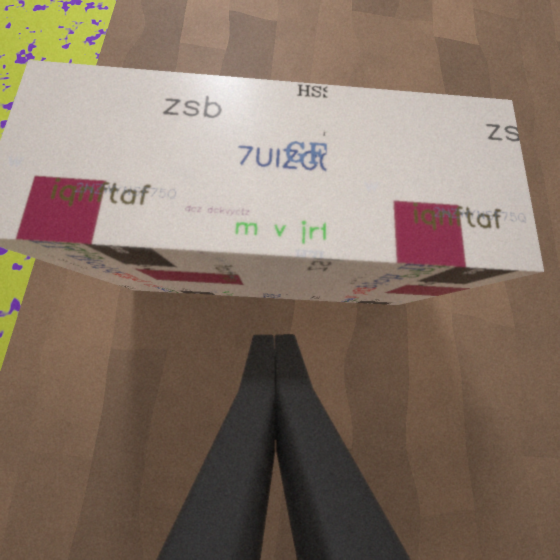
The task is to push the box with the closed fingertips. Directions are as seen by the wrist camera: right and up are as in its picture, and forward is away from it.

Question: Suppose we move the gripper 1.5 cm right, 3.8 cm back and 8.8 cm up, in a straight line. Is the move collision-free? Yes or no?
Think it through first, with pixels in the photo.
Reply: Path of the gripper's tip: (274, 362) to (335, 26)
Height above the table: 2.0 cm to 7.7 cm
After 2.1 cm, a finger hits the box at (303, 282).
Answer: No

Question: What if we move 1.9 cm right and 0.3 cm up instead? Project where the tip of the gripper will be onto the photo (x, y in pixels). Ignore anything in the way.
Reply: (323, 353)

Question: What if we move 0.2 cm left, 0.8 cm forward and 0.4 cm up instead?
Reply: (269, 345)
